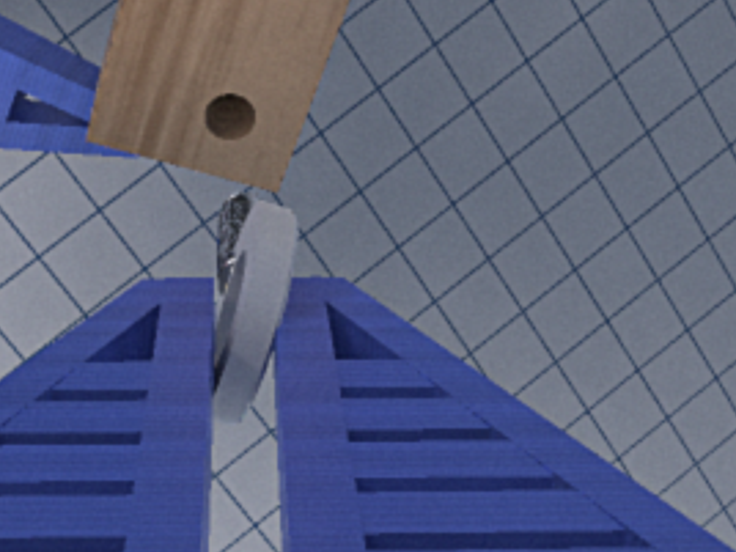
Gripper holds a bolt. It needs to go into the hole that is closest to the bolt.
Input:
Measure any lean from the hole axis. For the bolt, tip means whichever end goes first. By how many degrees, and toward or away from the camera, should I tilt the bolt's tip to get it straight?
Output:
10 degrees, toward the camera.

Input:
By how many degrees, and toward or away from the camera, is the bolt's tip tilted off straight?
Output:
10 degrees, away from the camera.

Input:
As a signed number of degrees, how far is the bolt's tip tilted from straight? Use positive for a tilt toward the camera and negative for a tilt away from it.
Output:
-10°

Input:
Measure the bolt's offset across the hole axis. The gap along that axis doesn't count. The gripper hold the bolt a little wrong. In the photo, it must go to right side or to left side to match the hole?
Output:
Left side

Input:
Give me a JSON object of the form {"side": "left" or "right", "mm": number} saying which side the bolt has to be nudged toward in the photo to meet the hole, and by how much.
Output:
{"side": "left", "mm": 1}

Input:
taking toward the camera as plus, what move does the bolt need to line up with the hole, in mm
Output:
-1 mm

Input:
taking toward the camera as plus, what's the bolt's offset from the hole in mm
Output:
+1 mm
